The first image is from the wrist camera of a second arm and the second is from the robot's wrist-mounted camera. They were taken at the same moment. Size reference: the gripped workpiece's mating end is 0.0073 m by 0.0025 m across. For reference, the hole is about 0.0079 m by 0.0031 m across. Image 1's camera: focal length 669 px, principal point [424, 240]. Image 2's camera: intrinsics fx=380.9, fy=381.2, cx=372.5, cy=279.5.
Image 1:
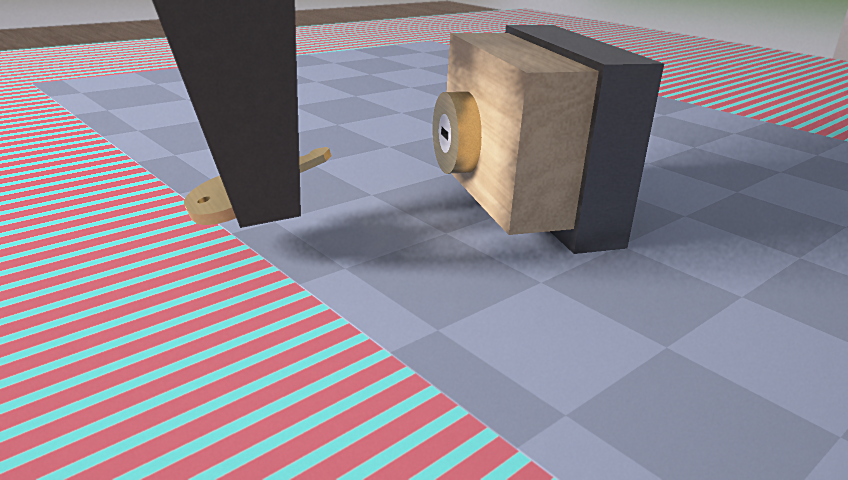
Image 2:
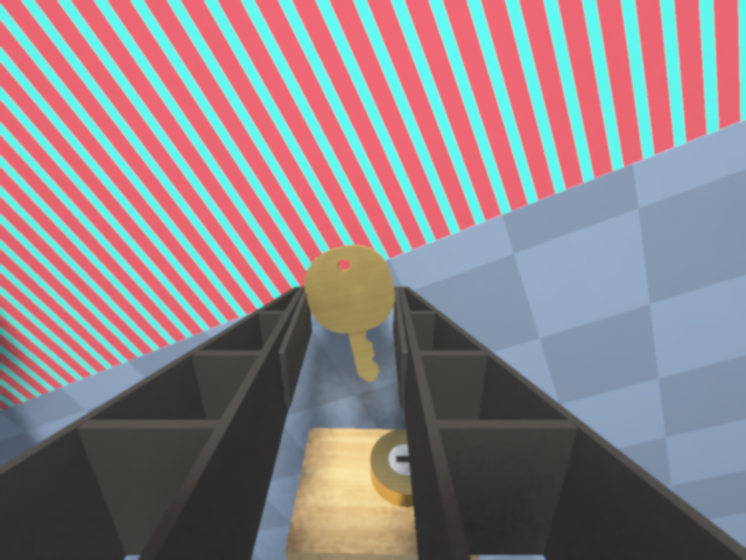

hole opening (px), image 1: [444, 133]
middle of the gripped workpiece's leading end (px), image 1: [329, 151]
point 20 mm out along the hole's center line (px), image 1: [388, 136]
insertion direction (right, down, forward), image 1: [0.96, -0.09, 0.28]
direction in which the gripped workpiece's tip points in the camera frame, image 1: [0.84, -0.43, 0.32]
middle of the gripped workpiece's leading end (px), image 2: [371, 379]
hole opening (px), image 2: [405, 459]
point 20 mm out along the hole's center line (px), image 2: [407, 424]
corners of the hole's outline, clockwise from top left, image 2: [395, 455], [415, 456], [416, 463], [395, 462]
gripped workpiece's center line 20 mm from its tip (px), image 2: [358, 324]
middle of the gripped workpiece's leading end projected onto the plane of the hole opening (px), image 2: [371, 459]
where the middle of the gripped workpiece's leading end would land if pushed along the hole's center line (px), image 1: [457, 144]

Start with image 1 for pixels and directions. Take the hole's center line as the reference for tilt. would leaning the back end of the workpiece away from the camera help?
yes

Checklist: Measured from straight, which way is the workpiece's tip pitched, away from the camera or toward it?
The tip is pitched 6.9° away from the camera.

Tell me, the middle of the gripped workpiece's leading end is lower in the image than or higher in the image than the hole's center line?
lower

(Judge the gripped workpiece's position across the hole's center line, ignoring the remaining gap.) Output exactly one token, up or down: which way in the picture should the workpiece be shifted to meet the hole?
up

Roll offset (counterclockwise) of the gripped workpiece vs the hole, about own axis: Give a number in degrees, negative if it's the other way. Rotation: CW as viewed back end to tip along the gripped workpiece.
1.6

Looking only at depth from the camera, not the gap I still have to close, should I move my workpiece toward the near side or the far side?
Toward the far side.

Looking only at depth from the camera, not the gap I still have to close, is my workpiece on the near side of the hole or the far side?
It's on the near side.

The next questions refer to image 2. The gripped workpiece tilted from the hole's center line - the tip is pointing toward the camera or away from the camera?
toward

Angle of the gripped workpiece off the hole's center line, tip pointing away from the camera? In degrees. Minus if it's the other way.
-16.6
